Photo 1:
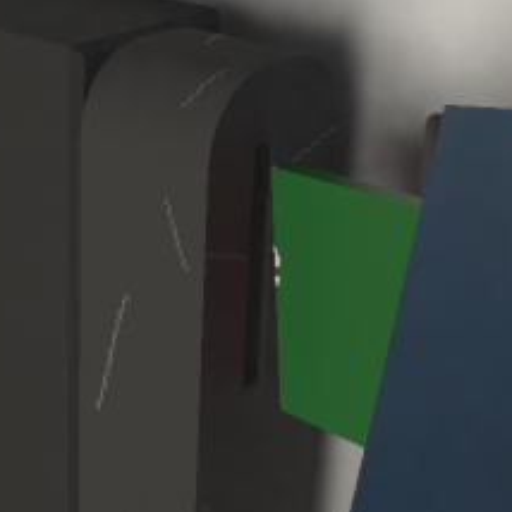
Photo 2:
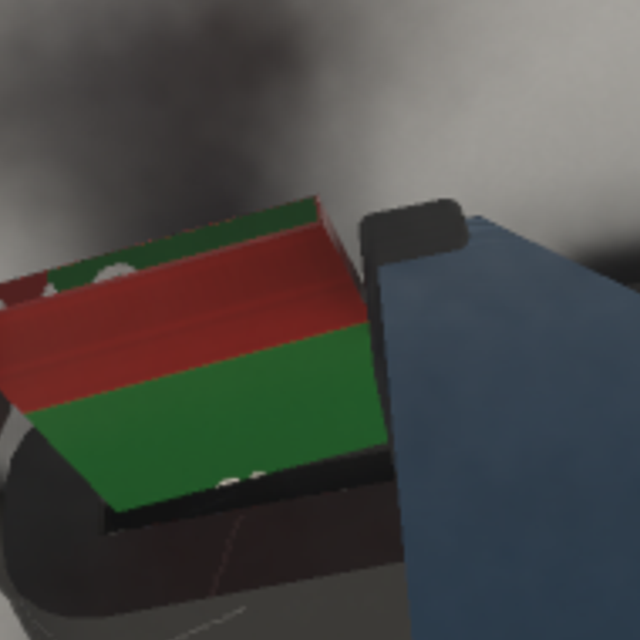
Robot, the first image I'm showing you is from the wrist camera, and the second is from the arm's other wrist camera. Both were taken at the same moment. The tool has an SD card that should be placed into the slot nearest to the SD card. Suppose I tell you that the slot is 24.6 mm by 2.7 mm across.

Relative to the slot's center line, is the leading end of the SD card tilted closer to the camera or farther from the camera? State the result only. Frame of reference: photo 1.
Farther

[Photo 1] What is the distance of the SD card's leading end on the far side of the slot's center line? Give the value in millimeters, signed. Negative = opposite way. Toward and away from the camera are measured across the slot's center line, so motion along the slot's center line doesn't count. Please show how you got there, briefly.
Photo 1: leading end at (283, 287), slot at (259, 269)
Photo 2: leading end at (270, 459), slot at (263, 484)
Let g be the gap along the axis, d the offset away from photo 1's camera, and s the offset downward in photo 1
s ≈ 0.9 mm
In photo 1 it looks 2.6 mm out along the axis: 0.87 g + 0.5 d = 2.6
In photo 2 it looks 1.0 mm across the axis (right is positive): 0.62 d + 0.78 s = 1.0
Solving: g = 2.7 mm, d = 0.5 mm
So: 0.5
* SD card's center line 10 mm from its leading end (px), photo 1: (359, 315)
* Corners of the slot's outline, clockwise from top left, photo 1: (257, 149), (274, 142), (261, 380), (245, 391)
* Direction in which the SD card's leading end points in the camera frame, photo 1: [-0.69, -0.17, 0.70]
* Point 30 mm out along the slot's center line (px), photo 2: (173, 201)
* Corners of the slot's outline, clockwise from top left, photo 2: (102, 500), (423, 439), (429, 468), (102, 530)
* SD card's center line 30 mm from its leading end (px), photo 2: (138, 276)
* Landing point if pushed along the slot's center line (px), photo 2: (277, 482)
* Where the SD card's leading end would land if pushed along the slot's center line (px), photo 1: (258, 279)
